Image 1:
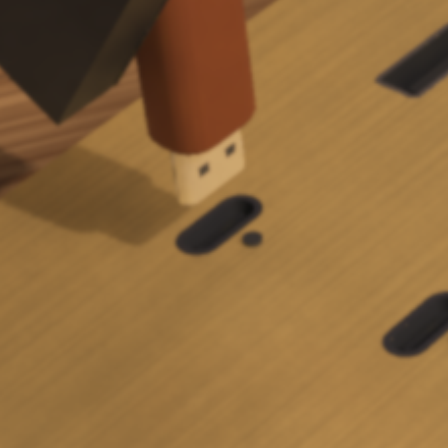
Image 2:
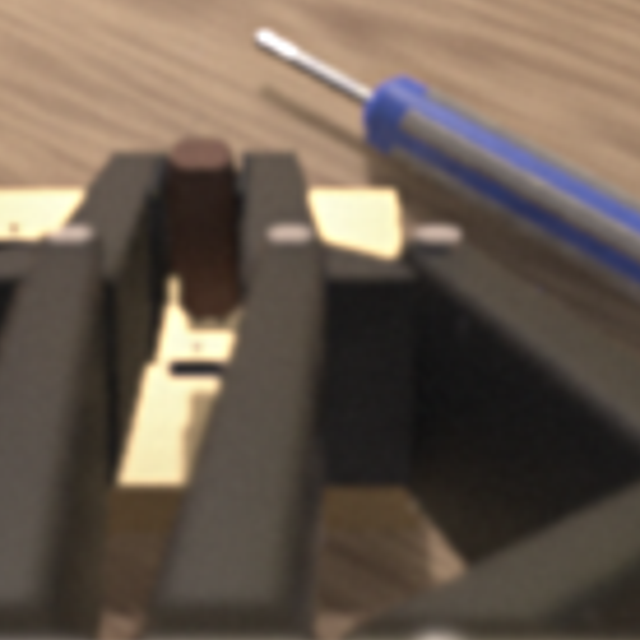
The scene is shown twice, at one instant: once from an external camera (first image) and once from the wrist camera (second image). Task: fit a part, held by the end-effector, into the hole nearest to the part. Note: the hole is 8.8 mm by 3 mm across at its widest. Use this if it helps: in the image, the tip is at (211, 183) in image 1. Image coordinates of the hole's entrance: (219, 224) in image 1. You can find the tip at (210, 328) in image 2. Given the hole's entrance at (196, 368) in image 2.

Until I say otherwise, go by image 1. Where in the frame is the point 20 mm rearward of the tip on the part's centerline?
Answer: (186, 6)
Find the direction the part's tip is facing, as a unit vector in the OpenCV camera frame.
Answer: [0.04, 0.74, 0.67]
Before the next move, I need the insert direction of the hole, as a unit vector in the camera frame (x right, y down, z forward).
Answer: [0.04, 0.74, 0.67]
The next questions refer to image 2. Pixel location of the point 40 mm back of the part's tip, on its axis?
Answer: (201, 155)
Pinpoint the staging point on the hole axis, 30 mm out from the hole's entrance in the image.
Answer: (187, 252)
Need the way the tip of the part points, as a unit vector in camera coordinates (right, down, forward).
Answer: [0.00, 0.65, 0.76]
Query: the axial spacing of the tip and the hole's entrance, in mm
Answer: 7.8 mm
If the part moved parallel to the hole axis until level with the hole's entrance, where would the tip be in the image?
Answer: (212, 356)
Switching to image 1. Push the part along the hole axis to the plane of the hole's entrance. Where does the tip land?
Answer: (220, 247)
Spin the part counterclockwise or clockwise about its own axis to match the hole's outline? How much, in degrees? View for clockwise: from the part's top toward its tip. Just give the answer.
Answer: 0°
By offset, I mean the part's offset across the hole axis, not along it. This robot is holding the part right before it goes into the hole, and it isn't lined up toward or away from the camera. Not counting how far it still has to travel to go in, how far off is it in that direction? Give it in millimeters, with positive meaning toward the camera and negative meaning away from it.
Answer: +3.5 mm
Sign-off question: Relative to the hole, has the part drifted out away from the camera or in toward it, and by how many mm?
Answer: In toward the camera, 3.5 mm
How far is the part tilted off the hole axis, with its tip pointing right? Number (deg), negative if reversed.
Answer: 0
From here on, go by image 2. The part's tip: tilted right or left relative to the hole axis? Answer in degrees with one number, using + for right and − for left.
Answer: 0
